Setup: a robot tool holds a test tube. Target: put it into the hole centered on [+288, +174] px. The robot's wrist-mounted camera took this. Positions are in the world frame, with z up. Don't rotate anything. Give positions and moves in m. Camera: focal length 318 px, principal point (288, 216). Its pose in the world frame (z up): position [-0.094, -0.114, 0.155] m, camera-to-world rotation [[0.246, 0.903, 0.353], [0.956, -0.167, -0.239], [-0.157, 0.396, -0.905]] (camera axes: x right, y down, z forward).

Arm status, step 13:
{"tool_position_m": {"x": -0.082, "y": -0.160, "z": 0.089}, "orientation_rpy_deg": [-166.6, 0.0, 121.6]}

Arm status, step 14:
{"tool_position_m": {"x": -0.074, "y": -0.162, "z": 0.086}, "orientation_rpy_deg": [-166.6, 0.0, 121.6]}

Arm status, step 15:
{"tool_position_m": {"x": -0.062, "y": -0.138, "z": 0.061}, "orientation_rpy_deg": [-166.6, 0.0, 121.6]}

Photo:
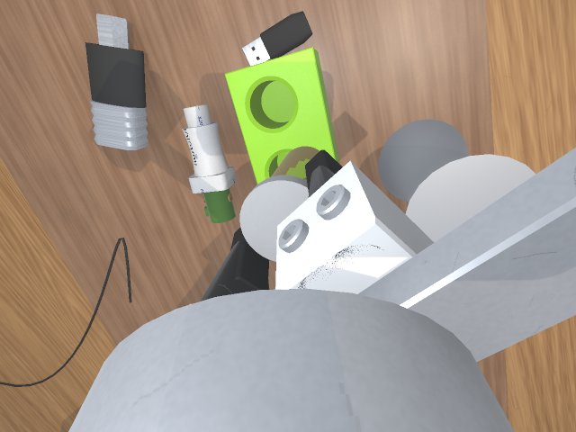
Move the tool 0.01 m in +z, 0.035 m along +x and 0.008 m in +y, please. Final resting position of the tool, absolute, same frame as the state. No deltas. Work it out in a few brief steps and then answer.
Now at {"x": -0.062, "y": -0.138, "z": 0.061}
Move by {"x": 0.035, "y": 0.008, "z": 0.010}
x: -0.062 + 0.035 = -0.027
y: -0.138 + 0.008 = -0.130
z: 0.061 + 0.010 = 0.071
So: {"x": -0.027, "y": -0.130, "z": 0.071}
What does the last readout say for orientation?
[-166.6, 0.0, 121.6]
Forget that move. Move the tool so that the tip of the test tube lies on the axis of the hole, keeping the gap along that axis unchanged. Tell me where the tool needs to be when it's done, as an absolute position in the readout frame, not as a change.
{"x": -0.057, "y": -0.151, "z": 0.061}
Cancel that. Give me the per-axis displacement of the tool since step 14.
{"x": 0.012, "y": 0.024, "z": -0.025}
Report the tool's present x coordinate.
-0.062
